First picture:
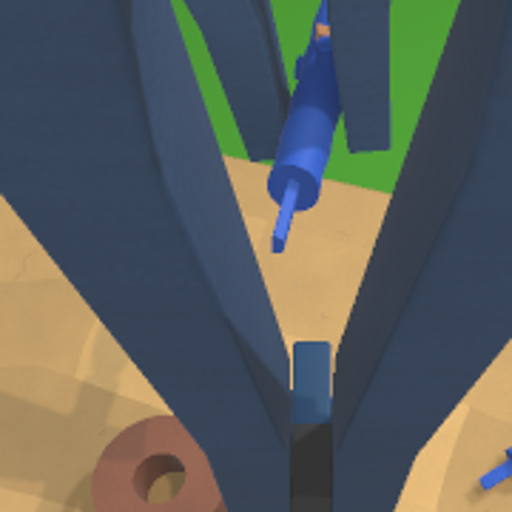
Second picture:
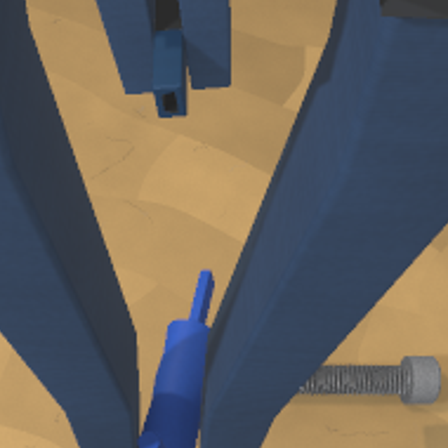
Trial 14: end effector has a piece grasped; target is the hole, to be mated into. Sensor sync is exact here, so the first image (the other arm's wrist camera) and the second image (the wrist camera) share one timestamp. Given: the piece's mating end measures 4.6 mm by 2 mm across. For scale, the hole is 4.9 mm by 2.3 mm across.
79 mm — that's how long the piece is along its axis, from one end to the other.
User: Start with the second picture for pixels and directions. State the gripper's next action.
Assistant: Swing the piece's rear end 11° right, pivoting on its tip. Turn it 5° clockwise, as seen from its rear end. Move the piece 7.3 mm left and 11.2 mm towards the camera. Then slide it straight in.
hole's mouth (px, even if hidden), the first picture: (312, 355)
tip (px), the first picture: (277, 245)
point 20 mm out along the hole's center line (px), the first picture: (312, 242)
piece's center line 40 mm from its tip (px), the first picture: (325, 71)
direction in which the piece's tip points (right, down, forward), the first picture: [-0.19, 0.88, -0.44]
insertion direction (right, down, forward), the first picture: [0.01, 0.90, -0.44]
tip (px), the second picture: (207, 276)
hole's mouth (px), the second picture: (169, 103)
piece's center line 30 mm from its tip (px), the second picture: (171, 429)
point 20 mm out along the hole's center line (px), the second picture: (167, 195)
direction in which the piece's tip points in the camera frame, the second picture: [0.21, -0.91, 0.35]
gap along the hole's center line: 28.8 mm
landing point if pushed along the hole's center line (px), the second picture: (208, 146)
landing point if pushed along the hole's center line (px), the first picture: (273, 398)
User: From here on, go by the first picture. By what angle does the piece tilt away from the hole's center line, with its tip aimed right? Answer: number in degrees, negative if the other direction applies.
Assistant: -11
